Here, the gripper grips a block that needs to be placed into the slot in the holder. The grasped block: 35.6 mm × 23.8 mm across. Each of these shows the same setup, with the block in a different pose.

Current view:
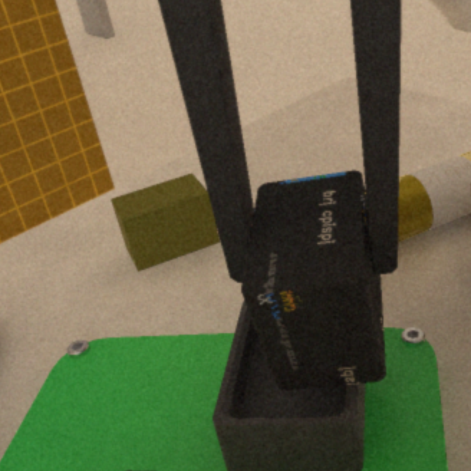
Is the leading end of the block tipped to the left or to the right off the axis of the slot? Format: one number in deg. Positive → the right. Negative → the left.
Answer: 5
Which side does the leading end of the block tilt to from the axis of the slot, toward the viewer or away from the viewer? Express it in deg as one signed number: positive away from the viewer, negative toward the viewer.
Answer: 6
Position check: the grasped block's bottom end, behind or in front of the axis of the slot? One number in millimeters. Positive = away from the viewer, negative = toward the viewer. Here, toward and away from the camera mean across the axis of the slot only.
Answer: 3.8
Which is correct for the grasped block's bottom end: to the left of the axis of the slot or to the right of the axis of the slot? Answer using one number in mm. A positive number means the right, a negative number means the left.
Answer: 9.8
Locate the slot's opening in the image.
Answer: (293, 352)
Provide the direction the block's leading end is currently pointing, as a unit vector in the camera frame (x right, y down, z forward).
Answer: [0.20, 0.75, 0.63]

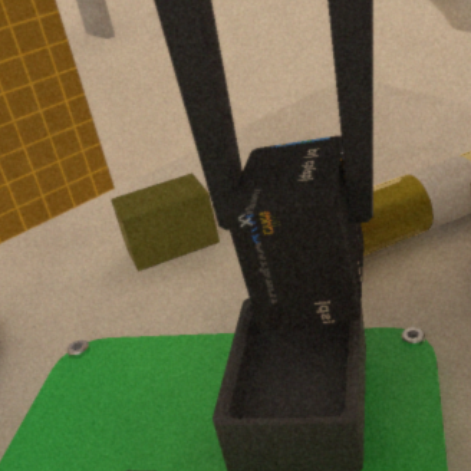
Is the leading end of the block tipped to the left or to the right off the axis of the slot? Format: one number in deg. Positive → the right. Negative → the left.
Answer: 4
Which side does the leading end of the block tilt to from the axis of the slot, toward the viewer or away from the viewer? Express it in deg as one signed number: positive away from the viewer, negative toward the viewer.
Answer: -4
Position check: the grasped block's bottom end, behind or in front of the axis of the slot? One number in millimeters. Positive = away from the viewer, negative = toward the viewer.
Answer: 16.9
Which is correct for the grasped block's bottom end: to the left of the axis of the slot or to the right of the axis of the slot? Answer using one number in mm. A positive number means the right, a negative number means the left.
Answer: 7.7
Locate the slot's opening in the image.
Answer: (293, 352)
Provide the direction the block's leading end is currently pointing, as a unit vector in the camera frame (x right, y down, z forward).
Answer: [0.20, 0.86, 0.48]

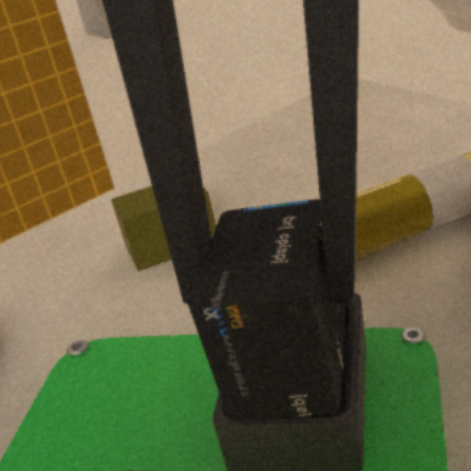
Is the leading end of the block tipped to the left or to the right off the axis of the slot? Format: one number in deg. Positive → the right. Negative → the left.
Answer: 4
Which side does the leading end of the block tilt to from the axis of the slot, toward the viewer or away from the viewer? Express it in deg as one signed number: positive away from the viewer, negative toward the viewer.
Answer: -2
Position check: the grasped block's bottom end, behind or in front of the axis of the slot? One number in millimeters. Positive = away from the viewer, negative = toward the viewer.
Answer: -2.8
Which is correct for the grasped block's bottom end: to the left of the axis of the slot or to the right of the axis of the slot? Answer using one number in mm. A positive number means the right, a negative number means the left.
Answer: -0.8
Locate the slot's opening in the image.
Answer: (293, 352)
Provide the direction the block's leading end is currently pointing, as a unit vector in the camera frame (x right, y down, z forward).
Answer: [0.18, 0.84, 0.52]

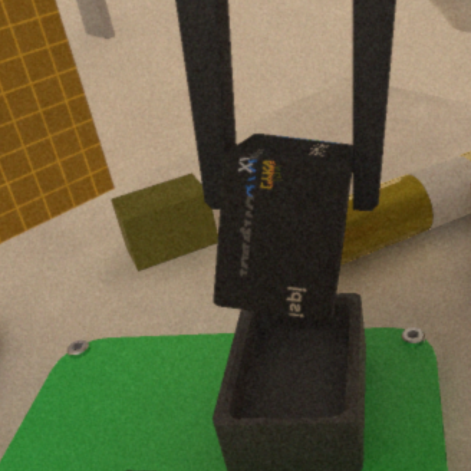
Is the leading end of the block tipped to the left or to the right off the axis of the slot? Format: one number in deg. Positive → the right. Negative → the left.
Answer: -15
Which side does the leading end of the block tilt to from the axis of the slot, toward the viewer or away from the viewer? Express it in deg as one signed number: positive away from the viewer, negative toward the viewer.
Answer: -16
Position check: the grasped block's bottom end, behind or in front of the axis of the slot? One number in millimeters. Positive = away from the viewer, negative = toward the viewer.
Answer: 2.2
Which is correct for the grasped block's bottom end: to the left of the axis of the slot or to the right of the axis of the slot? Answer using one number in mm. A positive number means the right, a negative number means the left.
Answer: 0.3
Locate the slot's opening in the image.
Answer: (293, 352)
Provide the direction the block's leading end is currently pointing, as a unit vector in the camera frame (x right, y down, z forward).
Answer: [-0.11, 0.96, 0.26]

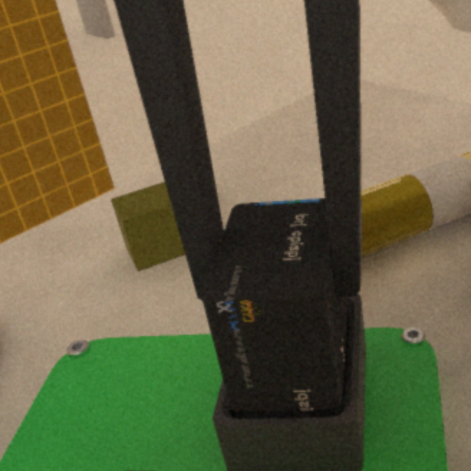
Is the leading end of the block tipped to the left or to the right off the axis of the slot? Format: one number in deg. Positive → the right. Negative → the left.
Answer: 0
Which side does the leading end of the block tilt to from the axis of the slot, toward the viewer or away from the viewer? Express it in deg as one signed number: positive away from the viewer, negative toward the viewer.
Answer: 0
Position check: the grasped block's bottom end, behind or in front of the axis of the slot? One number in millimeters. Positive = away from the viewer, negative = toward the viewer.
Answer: 0.0
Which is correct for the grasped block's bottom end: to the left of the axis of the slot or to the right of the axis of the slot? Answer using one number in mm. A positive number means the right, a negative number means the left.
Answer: 0.0
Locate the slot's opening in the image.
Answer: (293, 352)
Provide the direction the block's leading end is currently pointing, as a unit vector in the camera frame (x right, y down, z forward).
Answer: [0.12, 0.84, 0.54]

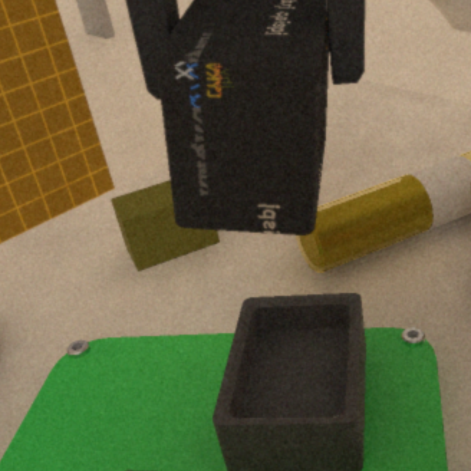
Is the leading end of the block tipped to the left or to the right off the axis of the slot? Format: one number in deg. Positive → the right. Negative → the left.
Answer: -7
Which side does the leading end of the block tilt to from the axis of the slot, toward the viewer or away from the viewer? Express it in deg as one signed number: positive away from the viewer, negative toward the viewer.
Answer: 5
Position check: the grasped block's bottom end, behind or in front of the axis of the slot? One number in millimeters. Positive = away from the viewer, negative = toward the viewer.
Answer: -3.0
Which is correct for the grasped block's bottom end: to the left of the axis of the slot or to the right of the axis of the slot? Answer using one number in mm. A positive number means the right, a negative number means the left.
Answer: -0.8
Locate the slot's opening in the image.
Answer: (293, 352)
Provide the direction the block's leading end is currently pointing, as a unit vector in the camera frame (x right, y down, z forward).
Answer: [-0.02, 0.80, 0.59]

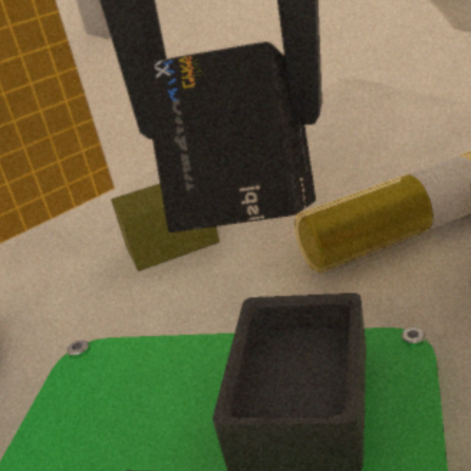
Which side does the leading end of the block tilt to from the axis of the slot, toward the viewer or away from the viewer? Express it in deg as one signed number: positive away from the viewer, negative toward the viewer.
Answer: -27
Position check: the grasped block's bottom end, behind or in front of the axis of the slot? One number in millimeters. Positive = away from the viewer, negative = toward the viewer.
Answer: 0.9
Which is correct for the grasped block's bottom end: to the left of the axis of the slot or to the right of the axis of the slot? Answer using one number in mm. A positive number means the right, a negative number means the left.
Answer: -3.6
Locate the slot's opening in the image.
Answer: (293, 352)
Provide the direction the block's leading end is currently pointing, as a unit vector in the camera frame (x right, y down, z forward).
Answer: [0.15, 0.98, 0.10]

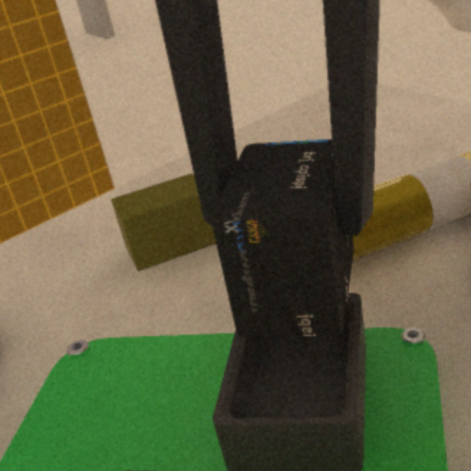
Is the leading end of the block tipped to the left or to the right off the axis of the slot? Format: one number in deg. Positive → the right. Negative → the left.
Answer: 0
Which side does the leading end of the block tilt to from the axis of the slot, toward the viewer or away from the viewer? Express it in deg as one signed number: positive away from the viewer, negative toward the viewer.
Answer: -1
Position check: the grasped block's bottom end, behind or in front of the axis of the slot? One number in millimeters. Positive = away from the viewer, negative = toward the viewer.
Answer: 11.8
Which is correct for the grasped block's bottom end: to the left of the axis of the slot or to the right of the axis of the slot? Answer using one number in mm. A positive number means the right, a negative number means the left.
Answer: 3.9
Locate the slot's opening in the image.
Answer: (293, 352)
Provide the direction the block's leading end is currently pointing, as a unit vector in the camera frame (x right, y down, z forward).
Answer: [0.12, 0.84, 0.52]
